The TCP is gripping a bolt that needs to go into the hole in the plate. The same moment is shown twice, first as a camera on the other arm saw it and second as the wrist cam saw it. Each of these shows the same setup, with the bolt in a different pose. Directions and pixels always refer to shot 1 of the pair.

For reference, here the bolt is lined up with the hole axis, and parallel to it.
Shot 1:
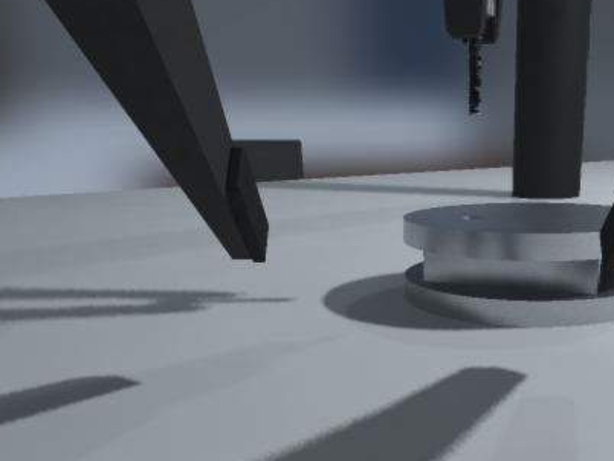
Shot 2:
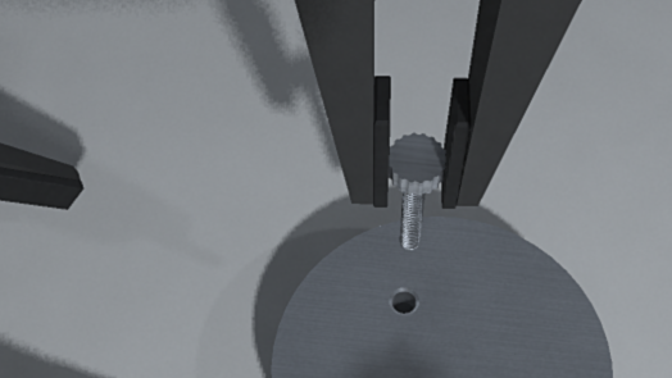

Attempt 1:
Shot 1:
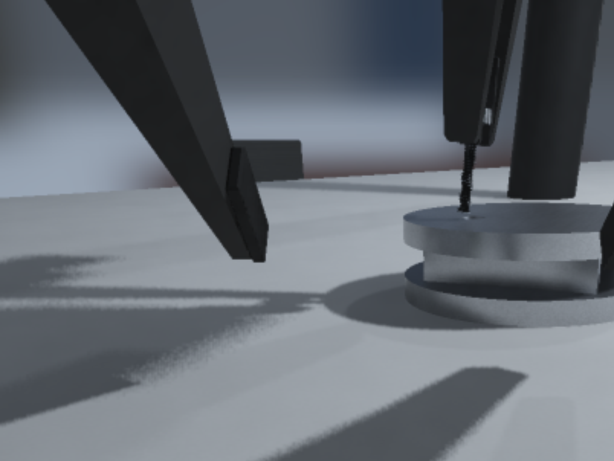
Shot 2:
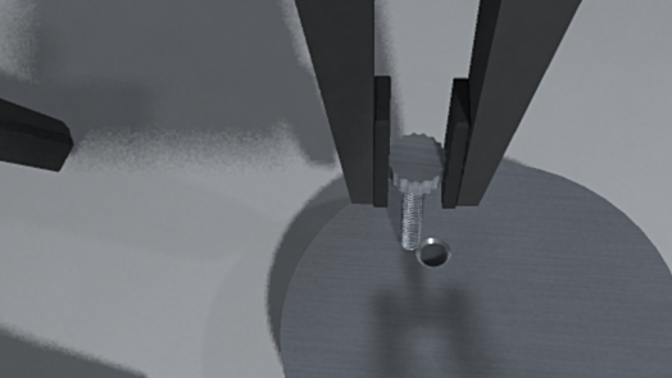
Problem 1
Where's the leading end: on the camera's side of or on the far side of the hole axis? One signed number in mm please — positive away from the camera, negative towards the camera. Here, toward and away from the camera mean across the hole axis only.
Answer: -4

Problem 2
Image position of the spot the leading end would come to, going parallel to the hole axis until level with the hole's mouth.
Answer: (463, 219)

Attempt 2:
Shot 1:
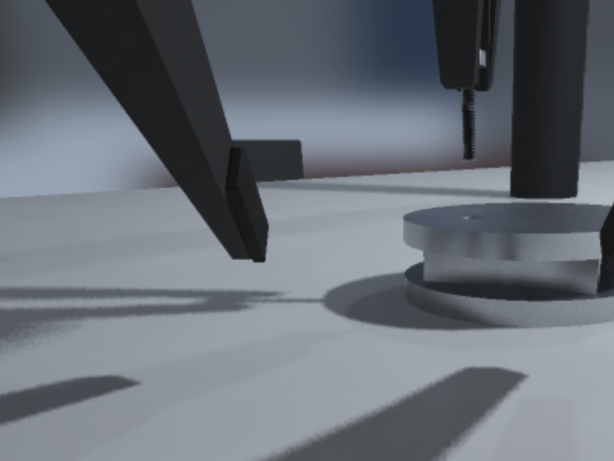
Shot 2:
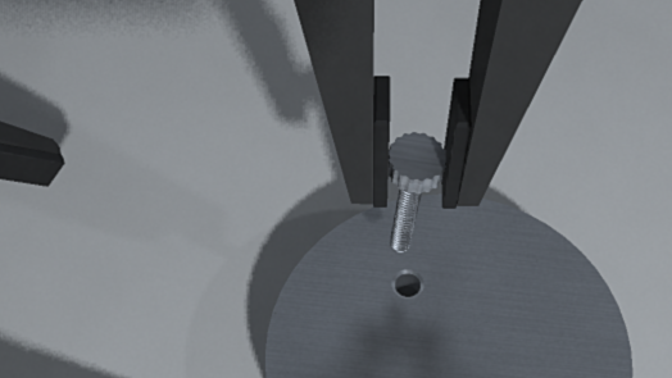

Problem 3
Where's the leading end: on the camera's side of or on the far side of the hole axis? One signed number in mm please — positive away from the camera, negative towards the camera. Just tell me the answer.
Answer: -2

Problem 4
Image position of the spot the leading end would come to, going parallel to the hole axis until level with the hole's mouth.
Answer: (468, 218)
